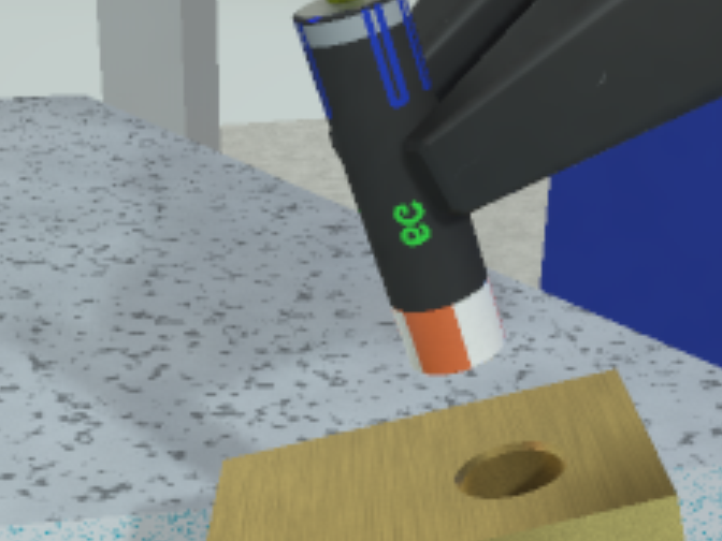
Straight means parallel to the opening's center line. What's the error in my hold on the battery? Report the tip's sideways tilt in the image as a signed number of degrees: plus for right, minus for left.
3.4°
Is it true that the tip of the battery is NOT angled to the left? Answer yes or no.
yes
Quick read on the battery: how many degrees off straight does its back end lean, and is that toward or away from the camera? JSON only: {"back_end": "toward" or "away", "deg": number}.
{"back_end": "toward", "deg": 4.7}
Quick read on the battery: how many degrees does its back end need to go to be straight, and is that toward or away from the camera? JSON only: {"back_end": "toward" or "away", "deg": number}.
{"back_end": "away", "deg": 4.7}
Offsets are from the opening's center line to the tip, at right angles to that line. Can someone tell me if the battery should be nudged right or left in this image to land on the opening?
It should be nudged right.
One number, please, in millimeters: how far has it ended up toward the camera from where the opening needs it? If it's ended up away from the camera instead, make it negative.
-3 mm
